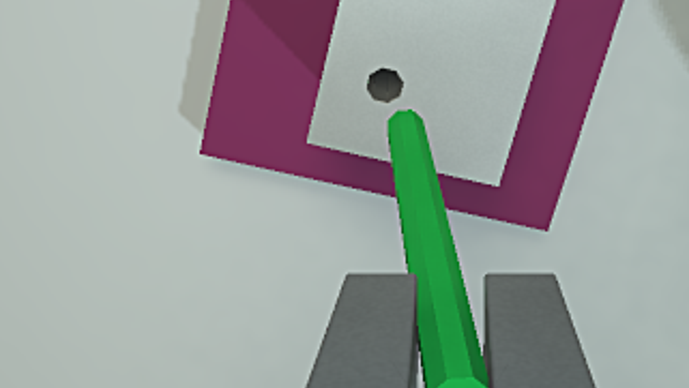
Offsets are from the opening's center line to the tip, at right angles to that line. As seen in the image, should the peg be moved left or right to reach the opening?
Left

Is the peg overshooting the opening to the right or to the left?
right

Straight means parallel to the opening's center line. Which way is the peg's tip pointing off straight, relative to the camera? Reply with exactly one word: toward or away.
toward

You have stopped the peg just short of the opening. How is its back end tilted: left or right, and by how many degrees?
Right, 4°

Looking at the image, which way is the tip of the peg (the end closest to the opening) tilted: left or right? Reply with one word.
left

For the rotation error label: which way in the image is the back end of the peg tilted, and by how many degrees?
Right, 4°

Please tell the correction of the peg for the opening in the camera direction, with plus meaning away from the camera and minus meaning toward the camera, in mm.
+2.8 mm
